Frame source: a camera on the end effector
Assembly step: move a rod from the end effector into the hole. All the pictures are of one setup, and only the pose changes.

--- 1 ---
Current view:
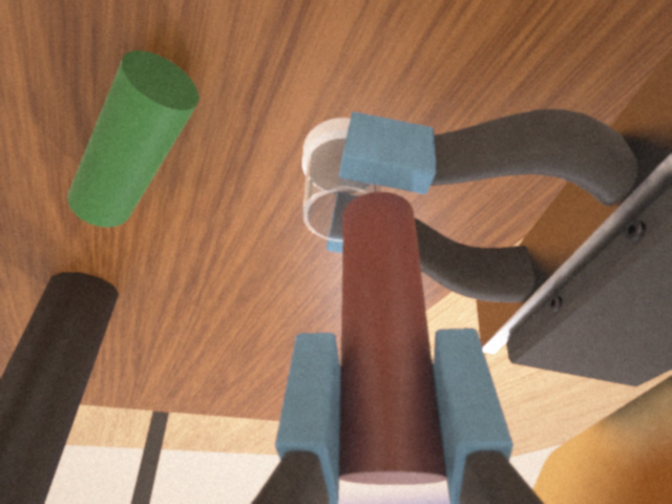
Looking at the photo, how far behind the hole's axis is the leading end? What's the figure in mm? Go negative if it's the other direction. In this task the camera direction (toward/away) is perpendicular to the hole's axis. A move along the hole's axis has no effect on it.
-0.2
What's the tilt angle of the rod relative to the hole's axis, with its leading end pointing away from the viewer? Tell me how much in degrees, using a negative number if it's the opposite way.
-2

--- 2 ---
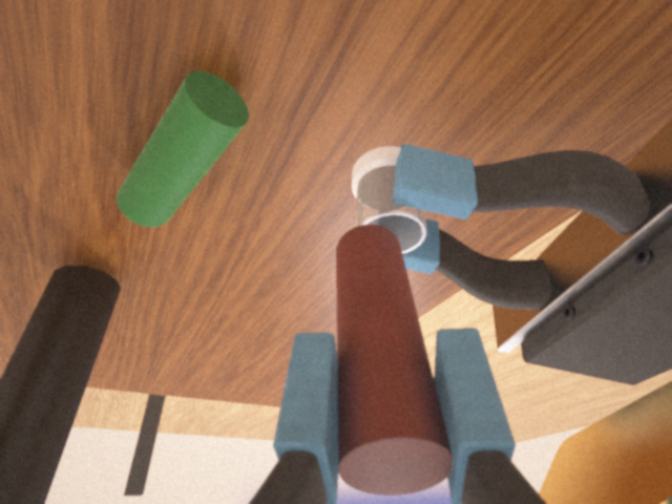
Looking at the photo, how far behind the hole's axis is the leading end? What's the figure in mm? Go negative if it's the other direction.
-4.4
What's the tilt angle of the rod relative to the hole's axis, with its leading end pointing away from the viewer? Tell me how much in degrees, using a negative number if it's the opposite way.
18

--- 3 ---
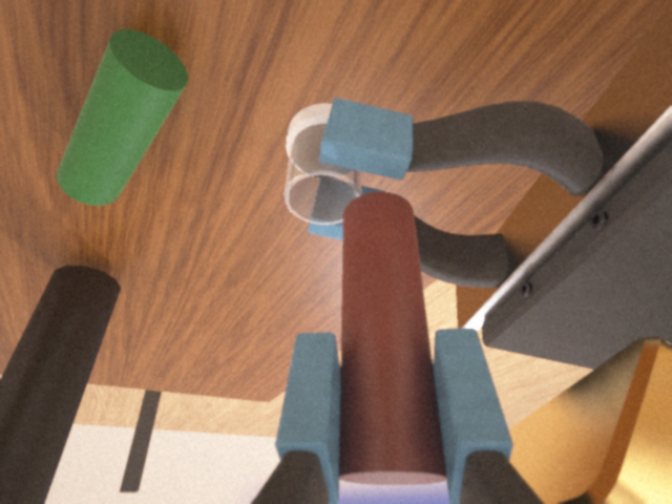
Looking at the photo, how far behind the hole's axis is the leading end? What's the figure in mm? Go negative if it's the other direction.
-0.5
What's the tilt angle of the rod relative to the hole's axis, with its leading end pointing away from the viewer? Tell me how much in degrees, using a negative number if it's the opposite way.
0

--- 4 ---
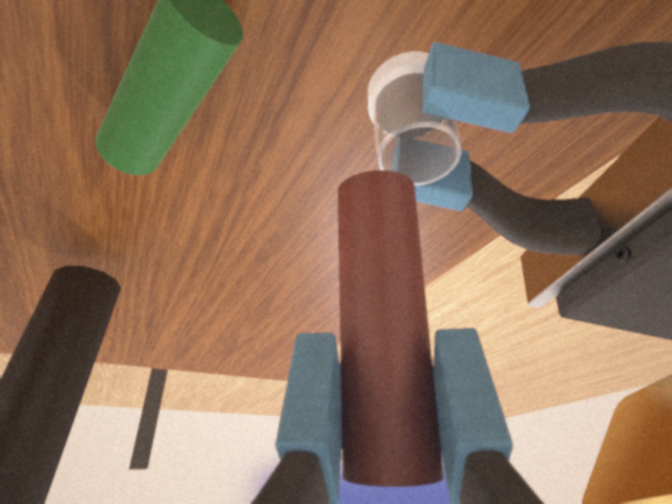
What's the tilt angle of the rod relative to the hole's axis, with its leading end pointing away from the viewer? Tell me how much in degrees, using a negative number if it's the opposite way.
-13

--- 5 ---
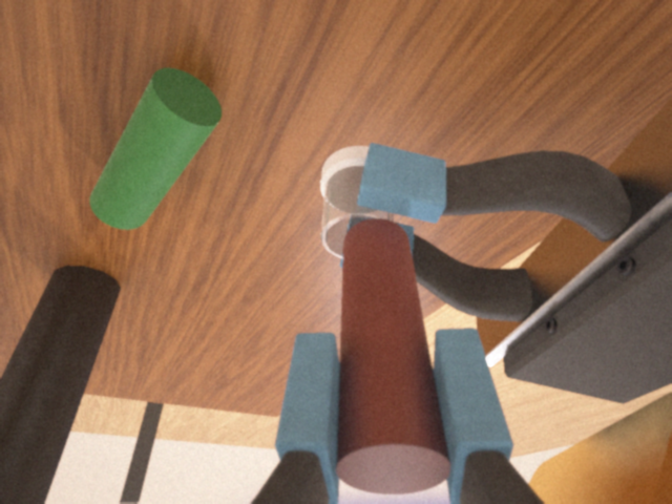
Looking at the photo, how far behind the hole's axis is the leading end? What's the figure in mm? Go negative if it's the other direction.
-0.2
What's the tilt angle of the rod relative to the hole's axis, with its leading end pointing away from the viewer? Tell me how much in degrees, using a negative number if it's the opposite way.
14
